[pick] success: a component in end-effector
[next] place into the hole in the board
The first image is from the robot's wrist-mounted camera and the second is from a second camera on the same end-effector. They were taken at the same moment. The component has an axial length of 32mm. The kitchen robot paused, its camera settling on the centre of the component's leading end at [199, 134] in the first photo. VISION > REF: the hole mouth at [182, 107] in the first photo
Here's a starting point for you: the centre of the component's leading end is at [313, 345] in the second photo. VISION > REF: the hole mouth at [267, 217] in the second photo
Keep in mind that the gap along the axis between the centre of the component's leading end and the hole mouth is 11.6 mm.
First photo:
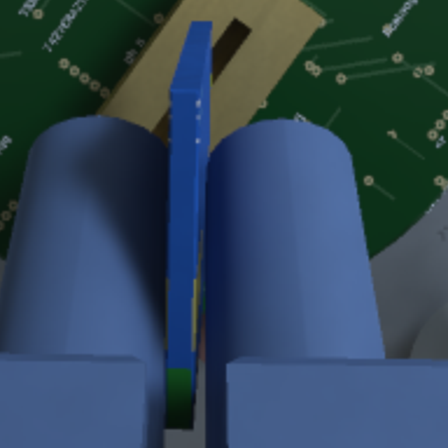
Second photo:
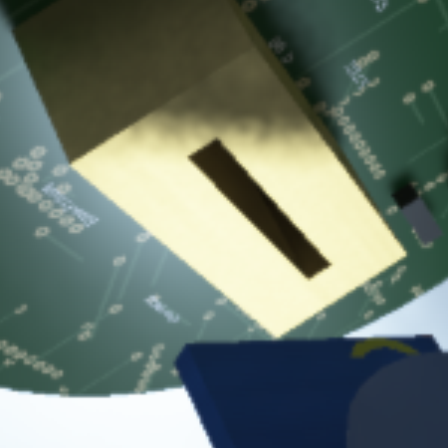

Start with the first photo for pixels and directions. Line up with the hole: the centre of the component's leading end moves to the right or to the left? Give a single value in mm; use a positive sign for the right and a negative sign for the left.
-1.9
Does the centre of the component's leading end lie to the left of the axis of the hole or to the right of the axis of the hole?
Right
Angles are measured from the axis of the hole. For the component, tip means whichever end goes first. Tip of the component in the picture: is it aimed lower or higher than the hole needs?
higher
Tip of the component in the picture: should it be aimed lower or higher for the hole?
lower
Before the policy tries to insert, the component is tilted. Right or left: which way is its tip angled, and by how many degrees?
Right, 2.6 degrees
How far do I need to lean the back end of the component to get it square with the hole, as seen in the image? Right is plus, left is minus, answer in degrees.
2.6°
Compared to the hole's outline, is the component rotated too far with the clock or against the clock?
against
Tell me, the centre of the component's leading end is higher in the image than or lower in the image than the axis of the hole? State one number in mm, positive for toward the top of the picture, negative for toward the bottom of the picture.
-0.3
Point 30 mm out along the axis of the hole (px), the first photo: [177, 184]
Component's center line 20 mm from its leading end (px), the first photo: [190, 201]
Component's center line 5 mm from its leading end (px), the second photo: [342, 397]
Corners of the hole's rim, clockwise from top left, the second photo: [186, 157], [217, 137], [332, 265], [307, 280]
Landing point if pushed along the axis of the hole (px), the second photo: [254, 233]
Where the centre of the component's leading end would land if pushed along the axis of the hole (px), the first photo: [199, 109]
